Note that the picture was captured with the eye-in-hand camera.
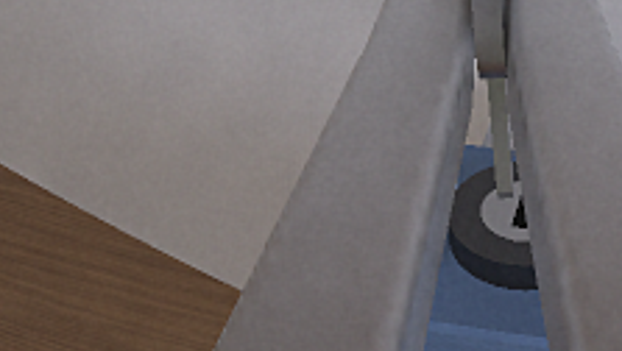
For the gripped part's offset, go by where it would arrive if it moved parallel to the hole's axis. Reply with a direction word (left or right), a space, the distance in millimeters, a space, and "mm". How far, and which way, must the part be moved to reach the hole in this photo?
right 2.7 mm
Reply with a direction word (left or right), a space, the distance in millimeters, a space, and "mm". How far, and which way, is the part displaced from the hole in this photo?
left 2.7 mm
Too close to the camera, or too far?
Too close.
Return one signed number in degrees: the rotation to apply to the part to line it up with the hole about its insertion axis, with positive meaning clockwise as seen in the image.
12
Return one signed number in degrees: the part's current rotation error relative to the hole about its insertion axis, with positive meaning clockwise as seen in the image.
-12
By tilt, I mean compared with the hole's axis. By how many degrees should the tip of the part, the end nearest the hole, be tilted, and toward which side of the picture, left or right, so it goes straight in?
2° to the left
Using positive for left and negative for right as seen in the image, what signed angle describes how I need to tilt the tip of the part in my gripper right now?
2°
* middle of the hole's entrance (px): (526, 210)
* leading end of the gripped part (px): (506, 193)
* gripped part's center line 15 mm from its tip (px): (498, 98)
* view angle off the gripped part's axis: 49 degrees
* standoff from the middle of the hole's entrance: 10.0 mm
